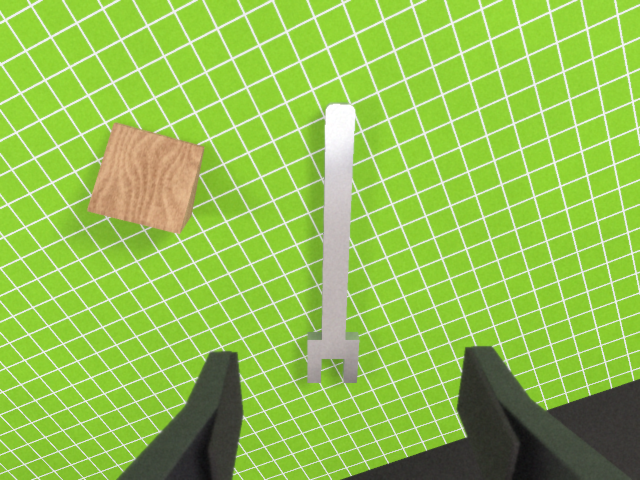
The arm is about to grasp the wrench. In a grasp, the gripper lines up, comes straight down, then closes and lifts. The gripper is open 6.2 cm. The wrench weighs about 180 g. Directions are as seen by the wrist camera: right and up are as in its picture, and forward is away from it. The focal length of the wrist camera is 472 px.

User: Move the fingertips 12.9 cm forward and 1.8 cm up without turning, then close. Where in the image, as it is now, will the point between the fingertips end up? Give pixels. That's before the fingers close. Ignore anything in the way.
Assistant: (336, 279)

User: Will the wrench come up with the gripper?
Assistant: No

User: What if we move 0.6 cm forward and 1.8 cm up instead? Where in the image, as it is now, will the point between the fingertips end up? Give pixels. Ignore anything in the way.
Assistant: (349, 314)

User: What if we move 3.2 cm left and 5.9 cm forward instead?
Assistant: (261, 337)

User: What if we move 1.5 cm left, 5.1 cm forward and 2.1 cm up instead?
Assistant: (303, 287)
